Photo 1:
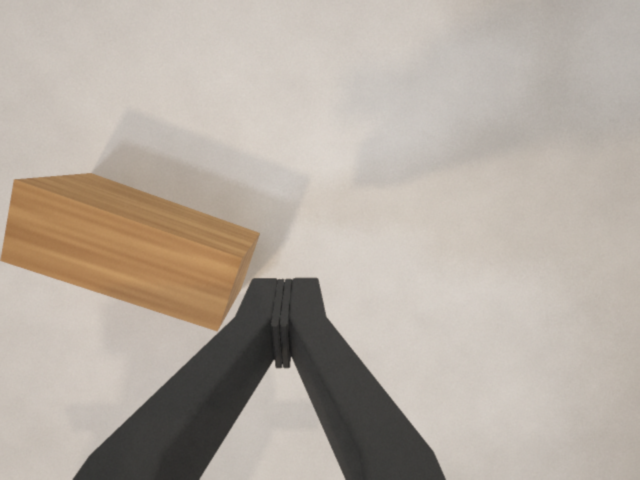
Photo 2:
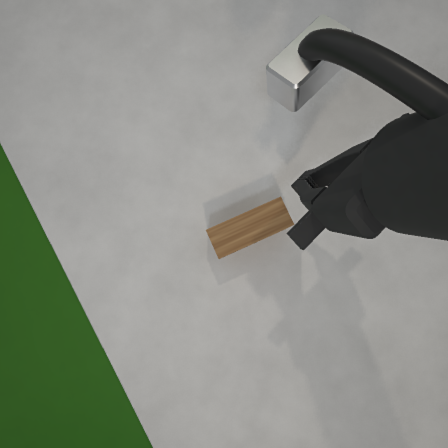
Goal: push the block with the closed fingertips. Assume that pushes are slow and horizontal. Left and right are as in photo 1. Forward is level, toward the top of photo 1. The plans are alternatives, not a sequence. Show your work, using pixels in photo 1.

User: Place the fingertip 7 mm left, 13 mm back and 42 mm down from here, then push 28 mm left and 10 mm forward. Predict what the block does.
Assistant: Center of mass: (148, 245)
Path: (278, 288) to (212, 265)
The line of the push goes through the center of mass.
That leaves almost no lever to turn it.
Answer: It slides along with almost no turn.

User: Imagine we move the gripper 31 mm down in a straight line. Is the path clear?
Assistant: Path of the gripper's tip: (286, 299) to (293, 268)
Height above the table: 62 mm to 31 mm
Nothing is in the way.
Answer: Yes.

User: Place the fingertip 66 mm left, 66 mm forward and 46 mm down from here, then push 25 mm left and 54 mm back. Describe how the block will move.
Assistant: Center of mass: (148, 245)
Path: (123, 96) to (80, 230)
Looking along the push, its line passes 30 mm right of the center of mass.
Pushing on the right turns it counterclockwise.
Answer: It slides, and turns counterclockwise by about 45° (seen from above).
